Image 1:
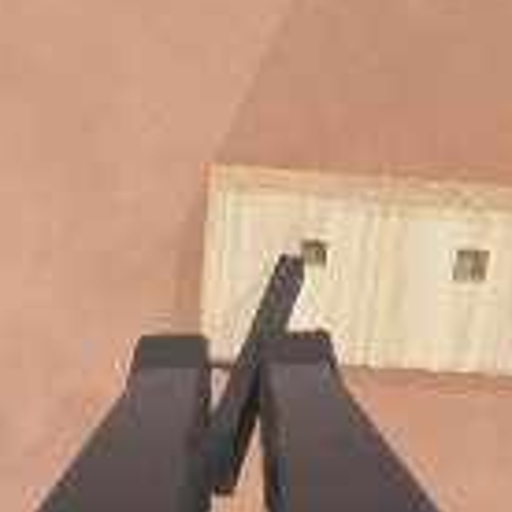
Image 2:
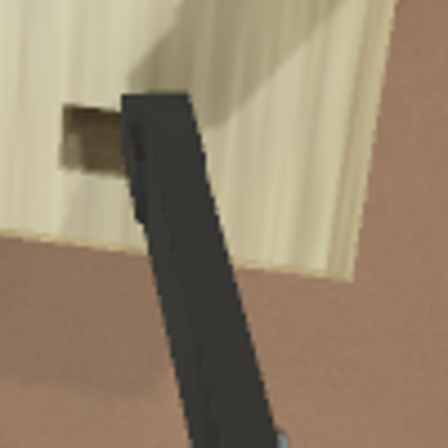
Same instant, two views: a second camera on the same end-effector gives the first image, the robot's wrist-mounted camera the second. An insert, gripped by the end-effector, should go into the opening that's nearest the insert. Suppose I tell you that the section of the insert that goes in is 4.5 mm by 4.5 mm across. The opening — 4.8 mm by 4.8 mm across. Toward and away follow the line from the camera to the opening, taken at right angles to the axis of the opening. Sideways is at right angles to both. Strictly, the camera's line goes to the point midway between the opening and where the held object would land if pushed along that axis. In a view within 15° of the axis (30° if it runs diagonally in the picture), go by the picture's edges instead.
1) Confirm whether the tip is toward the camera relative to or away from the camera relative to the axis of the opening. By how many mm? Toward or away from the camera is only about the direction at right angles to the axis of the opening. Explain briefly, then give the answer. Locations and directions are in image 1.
Image 1: tip at (292, 267), opening at (313, 254)
Image 2: tip at (154, 122), opening at (97, 141)
Let g be the gap along the axis, d the offset away from image 1's camera, and s the offset to the right in image 1
s ≈ -4.5 mm
In image 1 it looks 0.3 mm out along the axis: 0.26 g + 0.96 d + 0.04 s = 0.3
In image 2 it looks -2.1 mm out along the axis: 0.52 g - 0.67 d + 0.52 s = -2.1
Solving: g = 0.8 mm, d = 0.3 mm
=> away, 0.3 mm
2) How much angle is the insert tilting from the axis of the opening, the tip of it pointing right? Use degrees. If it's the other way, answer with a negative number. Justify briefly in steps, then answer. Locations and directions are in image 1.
Tip at (292, 267)
50 mm back along its center line: (252, 375)
If it were straight, that would be at (329, 356)
The difference has a component of 77.2 px left
At about 7.3 px/mm, that's 77.2 / 7.3 = 10.6 mm
Its rear end leans asin(10.6 / 50) = 12° that way, so its tip points right
=> 12
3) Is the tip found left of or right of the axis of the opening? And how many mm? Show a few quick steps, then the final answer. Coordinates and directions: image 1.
Tip at (292, 267), opening at (313, 254)
Gap along the axis ≈ 0.8 mm
Pushed straight in, it lands at (291, 266)
Its miss has a component of 25.2 px left
Scale that way ≈ 5.57 px/mm
Offset = 25.2 / 5.57 = 4.5 mm
=> left, 4.5 mm
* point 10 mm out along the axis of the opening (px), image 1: (320, 267)
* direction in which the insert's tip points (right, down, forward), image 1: [0.18, -0.42, 0.89]
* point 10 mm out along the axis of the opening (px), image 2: (79, 222)
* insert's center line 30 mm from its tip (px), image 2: (213, 366)
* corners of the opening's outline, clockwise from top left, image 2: (63, 105), (134, 115), (130, 177), (59, 167)
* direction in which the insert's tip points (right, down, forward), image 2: [-0.16, -0.64, 0.75]
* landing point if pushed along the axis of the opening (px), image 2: (155, 116)
